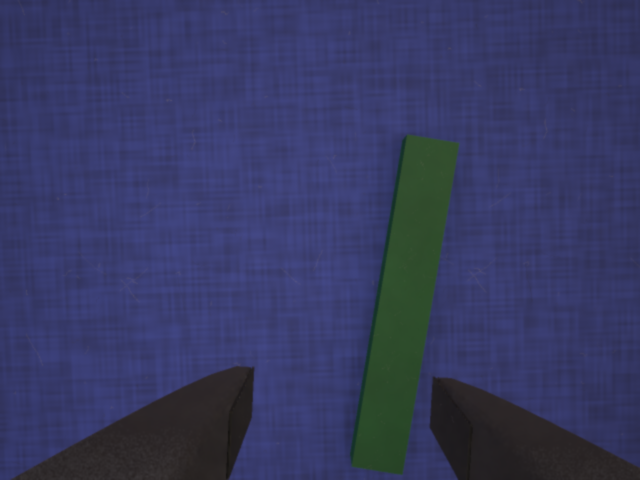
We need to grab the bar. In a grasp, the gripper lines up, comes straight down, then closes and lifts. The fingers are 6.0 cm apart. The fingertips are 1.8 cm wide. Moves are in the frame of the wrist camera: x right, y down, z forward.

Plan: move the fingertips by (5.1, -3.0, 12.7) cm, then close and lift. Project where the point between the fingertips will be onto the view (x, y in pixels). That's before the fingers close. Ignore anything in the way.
(403, 272)

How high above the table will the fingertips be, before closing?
0.5 cm

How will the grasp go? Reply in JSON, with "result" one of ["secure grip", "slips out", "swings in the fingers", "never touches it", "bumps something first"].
{"result": "secure grip"}

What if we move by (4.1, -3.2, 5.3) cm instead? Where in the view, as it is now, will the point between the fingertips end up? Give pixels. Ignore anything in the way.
(419, 282)

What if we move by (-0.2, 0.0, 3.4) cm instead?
(331, 361)

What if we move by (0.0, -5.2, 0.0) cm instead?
(342, 241)

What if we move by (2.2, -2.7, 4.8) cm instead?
(381, 294)
